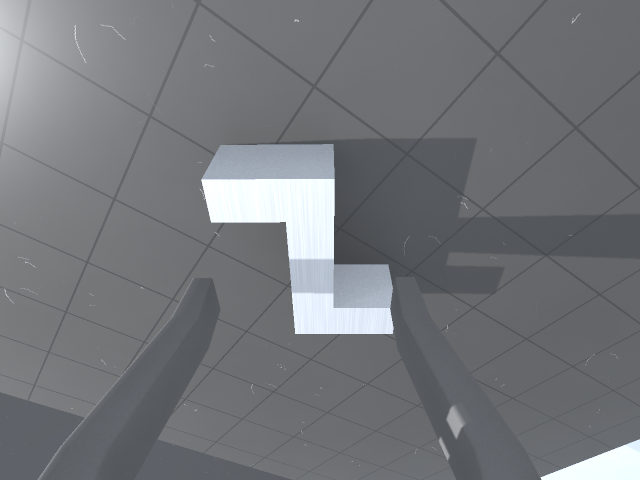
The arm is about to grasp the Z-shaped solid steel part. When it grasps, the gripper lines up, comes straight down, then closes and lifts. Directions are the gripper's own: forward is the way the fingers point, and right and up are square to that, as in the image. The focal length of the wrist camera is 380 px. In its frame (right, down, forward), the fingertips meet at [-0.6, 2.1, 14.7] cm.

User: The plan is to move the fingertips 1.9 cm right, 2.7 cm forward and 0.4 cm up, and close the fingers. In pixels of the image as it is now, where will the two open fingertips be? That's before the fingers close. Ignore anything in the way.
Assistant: [271, 243] and [427, 242]

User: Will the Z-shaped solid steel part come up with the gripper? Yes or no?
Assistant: Yes

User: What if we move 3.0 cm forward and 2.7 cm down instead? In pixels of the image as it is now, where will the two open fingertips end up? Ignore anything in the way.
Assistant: [241, 290] and [378, 290]

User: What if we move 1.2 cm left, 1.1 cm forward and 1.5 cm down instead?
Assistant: [201, 301] and [356, 300]

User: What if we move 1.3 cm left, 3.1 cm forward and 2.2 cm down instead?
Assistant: [213, 281] and [351, 281]

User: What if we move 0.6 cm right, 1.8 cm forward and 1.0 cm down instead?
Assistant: [242, 281] and [397, 281]

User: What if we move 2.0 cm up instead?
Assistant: [206, 254] and [397, 253]

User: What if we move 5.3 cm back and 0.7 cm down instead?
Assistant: [179, 441] and [414, 443]

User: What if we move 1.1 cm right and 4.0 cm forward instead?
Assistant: [259, 234] and [403, 233]
